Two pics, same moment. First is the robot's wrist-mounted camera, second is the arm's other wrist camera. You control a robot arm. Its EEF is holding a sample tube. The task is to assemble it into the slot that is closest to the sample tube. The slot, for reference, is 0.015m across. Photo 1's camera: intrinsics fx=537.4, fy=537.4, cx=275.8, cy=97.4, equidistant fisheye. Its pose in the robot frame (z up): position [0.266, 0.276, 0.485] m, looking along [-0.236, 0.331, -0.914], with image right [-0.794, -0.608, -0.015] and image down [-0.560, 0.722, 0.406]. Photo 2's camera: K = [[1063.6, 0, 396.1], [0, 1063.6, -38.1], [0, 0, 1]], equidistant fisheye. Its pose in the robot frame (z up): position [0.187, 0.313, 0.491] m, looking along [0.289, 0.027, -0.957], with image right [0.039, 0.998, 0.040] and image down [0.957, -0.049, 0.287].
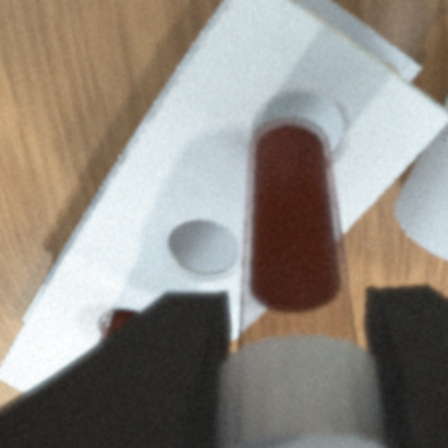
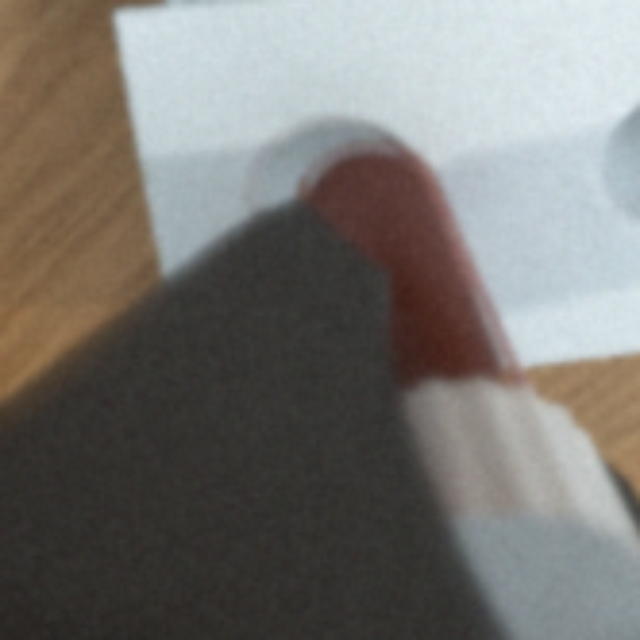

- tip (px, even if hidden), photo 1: (289, 147)
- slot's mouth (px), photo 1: (301, 133)
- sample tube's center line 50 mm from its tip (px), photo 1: (299, 417)
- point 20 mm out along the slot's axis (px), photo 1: (305, 198)
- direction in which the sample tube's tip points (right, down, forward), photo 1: [0.00, -0.52, 0.85]
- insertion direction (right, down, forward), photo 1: [0.02, -0.41, 0.91]
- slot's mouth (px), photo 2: (335, 198)
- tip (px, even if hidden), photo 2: (367, 205)
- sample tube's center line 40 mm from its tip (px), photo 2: (436, 460)
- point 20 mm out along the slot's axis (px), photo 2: (332, 320)
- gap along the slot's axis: 1.0 mm
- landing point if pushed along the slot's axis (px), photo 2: (367, 199)
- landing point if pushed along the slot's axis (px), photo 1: (289, 144)
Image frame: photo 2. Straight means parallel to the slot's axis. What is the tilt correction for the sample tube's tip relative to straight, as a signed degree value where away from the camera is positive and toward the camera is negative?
-6°
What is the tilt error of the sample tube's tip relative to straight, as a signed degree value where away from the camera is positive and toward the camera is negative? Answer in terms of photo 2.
+6°
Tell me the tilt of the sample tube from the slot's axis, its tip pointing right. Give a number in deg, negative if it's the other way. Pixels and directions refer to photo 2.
-5
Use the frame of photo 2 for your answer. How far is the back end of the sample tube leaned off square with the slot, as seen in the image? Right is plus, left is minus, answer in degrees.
5°
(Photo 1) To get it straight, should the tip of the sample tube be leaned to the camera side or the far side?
Lean it 8° to the far side.
